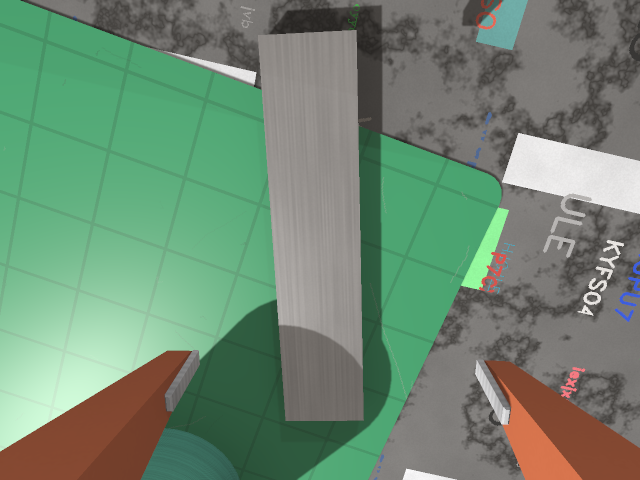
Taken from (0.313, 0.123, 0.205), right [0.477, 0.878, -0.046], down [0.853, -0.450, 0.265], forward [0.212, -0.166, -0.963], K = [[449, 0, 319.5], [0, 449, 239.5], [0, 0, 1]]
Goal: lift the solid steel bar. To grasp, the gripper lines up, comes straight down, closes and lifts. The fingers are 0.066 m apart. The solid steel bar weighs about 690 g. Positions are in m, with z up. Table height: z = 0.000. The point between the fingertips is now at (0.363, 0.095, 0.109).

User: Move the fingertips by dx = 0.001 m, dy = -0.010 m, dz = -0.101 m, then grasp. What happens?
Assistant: It's held firmly, and lifts cleanly.
